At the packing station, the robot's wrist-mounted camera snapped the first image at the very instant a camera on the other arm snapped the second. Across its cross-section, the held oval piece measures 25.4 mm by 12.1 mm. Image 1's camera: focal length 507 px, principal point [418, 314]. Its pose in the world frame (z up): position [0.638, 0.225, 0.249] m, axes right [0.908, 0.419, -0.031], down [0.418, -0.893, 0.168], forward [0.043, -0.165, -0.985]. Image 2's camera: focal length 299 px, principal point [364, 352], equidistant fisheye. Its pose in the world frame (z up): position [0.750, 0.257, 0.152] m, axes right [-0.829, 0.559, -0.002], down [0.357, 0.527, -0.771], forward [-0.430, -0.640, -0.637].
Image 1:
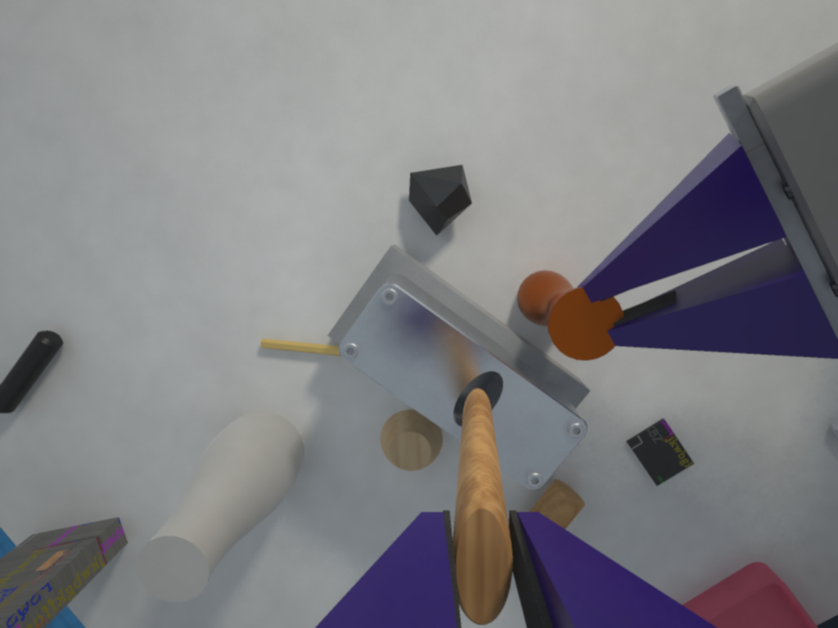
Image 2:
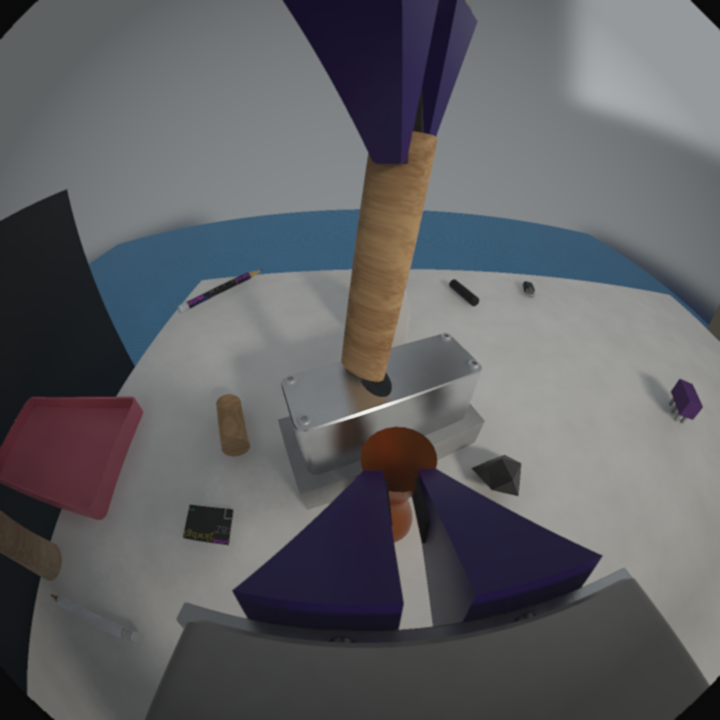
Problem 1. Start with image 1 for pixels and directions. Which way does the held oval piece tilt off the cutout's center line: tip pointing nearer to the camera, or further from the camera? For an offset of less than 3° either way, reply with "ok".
Further
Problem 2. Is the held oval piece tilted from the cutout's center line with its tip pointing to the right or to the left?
Right
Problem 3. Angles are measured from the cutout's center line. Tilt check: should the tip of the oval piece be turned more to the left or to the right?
left
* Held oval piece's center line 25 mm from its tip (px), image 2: [368, 331]
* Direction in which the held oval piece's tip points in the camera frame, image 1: [0.11, -0.05, 0.99]
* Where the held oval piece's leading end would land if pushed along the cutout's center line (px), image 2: [361, 372]
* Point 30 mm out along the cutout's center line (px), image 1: [485, 427]
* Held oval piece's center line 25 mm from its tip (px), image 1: [477, 435]
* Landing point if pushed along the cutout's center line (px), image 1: [477, 416]
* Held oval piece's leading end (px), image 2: [361, 370]
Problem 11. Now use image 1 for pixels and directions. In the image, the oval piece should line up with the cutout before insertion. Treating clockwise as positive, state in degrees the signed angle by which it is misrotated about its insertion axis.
-36°
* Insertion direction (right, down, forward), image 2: [0.00, 0.77, 0.64]
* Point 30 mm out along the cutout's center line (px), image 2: [375, 330]
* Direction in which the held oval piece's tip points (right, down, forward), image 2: [-0.13, 0.77, 0.63]
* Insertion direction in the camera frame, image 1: [0.03, -0.17, 0.99]
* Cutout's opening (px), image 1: [478, 399]
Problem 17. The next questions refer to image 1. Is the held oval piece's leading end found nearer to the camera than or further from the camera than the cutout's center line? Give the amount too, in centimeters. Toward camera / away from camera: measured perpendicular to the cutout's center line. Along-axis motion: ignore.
0.73 cm further
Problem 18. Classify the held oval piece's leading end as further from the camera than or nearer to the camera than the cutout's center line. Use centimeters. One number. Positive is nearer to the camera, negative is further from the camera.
-0.73
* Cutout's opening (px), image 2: [374, 377]
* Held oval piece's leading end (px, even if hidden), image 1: [477, 417]
